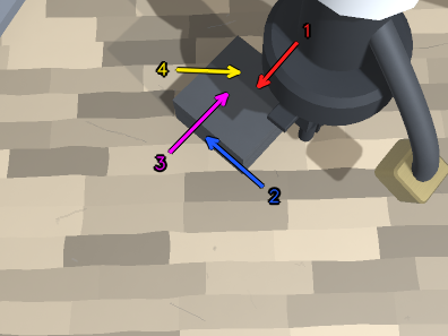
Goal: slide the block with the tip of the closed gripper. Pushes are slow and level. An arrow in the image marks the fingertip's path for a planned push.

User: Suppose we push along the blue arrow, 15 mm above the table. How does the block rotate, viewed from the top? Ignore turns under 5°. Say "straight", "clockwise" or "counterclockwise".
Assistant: clockwise
